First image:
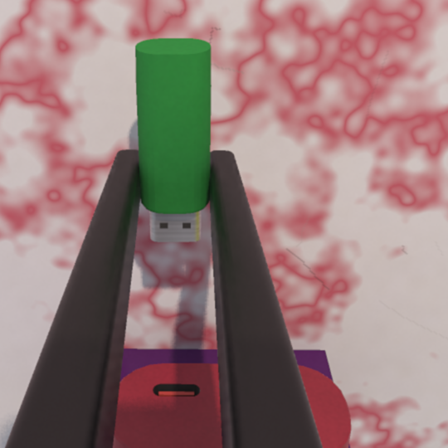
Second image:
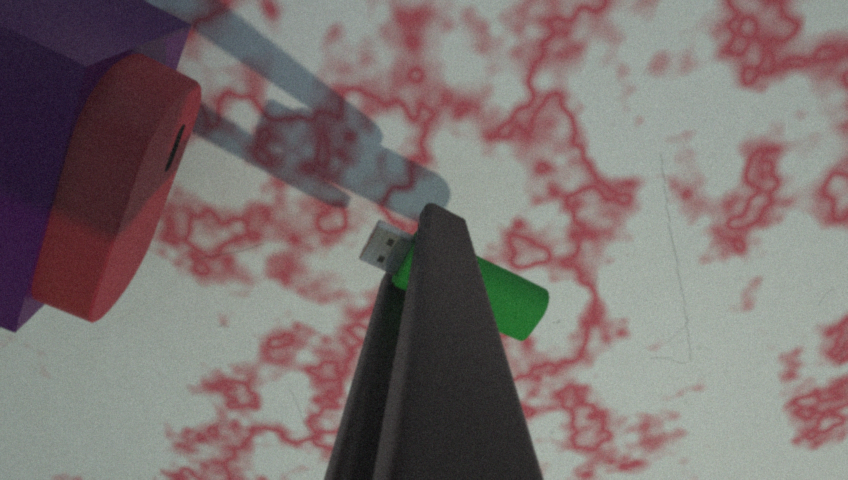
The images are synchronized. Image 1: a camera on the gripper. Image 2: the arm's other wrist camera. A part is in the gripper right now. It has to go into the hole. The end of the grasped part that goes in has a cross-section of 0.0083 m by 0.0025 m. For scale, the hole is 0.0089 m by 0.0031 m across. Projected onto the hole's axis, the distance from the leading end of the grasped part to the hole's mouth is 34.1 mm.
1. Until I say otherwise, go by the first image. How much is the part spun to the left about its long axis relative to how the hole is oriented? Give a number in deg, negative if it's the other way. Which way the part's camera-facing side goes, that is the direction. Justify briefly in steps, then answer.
Across its tip, its midline runs from (150, 238) to (200, 238)
Matched to the hole, that would run from (150, 238) to (200, 238)
So it's rolled about 0°
So: 0
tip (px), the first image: (175, 238)
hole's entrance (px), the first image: (176, 390)
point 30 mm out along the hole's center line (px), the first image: (175, 258)
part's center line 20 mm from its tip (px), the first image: (174, 127)
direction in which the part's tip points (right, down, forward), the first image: [0.01, 0.89, 0.46]
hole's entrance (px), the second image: (174, 148)
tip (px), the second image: (368, 239)
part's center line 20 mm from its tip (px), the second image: (471, 286)
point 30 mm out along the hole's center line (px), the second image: (346, 228)
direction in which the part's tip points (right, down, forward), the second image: [-0.89, -0.42, -0.20]
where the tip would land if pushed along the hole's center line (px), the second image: (174, 148)
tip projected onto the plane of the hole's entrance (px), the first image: (176, 390)
